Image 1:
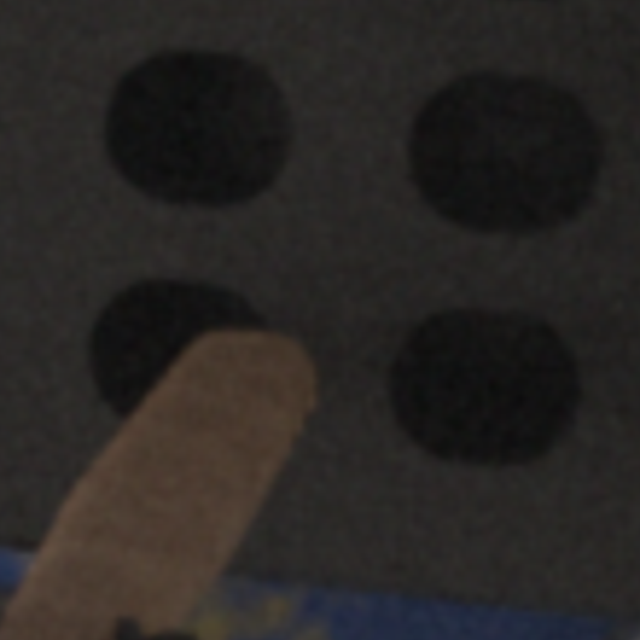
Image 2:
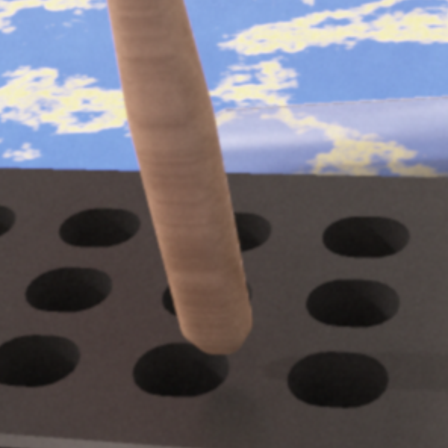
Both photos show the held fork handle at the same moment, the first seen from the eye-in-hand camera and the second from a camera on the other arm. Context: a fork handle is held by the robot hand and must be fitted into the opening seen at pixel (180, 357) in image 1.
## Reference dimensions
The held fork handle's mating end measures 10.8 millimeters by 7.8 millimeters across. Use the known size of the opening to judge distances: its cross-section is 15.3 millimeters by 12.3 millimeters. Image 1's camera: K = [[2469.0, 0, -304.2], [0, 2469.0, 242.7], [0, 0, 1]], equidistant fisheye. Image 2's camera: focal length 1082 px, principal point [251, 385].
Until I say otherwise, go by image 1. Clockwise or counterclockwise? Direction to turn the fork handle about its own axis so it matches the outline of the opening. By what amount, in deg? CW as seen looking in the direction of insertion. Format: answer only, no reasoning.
0.3 deg clockwise
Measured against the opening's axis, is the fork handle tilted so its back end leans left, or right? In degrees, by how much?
1.1 deg left
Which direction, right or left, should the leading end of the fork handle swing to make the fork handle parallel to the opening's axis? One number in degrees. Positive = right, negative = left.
-1.1
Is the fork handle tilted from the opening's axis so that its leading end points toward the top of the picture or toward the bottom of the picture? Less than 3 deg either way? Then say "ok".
Up
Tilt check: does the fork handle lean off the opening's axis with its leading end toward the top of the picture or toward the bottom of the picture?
Up
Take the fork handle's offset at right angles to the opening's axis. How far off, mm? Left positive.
-7 mm
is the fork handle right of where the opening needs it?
yes
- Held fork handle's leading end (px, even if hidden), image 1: [256, 369]
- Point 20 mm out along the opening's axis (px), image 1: [133, 390]
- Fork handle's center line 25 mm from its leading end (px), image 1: [197, 457]
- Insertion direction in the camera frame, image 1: [0.36, -0.08, 0.93]
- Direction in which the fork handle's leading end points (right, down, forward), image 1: [0.37, -0.19, 0.91]
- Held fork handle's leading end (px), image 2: [220, 342]
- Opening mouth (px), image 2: [181, 369]
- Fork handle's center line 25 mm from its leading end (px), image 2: [192, 215]
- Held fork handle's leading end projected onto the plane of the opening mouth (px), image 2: [225, 370]
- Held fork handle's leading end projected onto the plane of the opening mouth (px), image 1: [266, 360]
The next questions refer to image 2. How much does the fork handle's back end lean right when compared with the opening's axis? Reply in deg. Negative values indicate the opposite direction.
-2.8
